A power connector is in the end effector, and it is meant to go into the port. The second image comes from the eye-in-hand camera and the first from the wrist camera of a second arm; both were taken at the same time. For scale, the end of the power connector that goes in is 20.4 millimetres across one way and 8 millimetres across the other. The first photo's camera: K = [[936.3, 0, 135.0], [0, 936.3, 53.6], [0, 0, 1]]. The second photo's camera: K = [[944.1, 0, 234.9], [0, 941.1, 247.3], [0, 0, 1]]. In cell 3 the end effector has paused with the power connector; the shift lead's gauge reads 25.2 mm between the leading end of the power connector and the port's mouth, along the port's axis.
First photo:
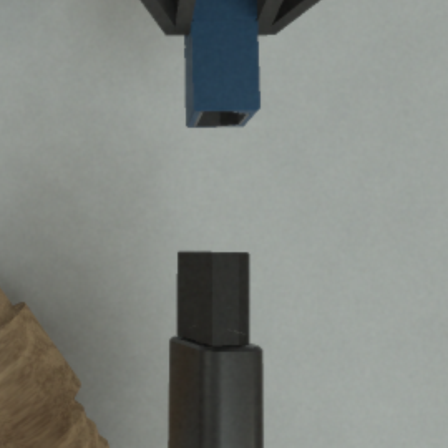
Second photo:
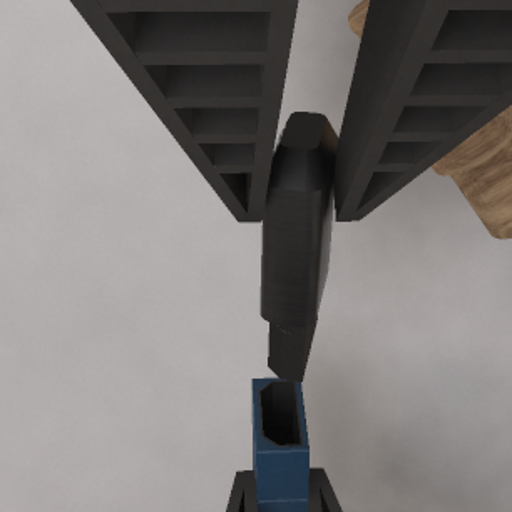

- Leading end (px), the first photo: [214, 251]
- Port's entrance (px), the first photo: [220, 119]
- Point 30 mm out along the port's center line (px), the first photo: [224, 277]
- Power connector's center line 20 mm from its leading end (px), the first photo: [214, 366]
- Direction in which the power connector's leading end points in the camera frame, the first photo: [0.02, -0.98, 0.21]
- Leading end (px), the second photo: [292, 348]
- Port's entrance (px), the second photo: [279, 412]
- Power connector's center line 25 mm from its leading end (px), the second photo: [297, 255]
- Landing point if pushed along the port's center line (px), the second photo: [290, 429]
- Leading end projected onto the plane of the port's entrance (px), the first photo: [211, 115]

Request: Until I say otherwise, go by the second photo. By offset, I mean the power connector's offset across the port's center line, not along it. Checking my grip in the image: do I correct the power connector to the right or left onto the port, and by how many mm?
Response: Left, 2.7 mm

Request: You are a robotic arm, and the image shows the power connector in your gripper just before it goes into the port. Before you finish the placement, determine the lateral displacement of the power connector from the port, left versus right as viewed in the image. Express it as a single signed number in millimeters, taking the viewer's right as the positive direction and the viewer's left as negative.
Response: +2.7 mm

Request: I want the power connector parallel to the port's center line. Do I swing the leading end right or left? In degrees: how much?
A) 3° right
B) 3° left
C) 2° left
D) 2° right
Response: D

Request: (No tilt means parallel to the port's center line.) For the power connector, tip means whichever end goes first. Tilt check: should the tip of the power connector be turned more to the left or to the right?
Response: right

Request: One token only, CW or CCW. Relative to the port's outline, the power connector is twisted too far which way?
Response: CW

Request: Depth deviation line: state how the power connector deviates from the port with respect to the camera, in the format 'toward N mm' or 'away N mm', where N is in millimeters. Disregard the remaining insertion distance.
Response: toward 5.4 mm

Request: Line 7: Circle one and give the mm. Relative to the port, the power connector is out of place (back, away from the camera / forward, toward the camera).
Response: Forward, toward the camera, 5.4 mm

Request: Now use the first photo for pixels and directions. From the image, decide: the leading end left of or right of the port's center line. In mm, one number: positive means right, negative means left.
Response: -1.7

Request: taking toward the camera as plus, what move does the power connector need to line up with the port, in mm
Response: -5.8 mm

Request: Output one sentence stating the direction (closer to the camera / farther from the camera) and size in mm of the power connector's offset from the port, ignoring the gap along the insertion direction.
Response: The power connector is 5.8 mm closer to the camera.
